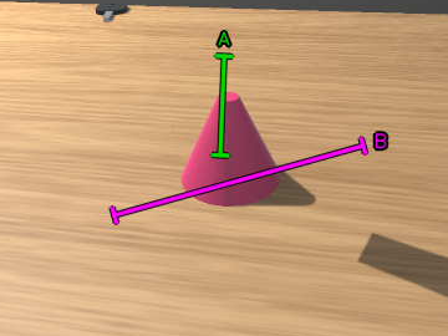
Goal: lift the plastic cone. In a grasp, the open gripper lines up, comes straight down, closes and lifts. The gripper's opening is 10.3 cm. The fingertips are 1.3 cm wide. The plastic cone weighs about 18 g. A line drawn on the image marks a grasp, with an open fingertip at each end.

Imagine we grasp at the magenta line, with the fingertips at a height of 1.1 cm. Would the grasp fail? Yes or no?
Yes
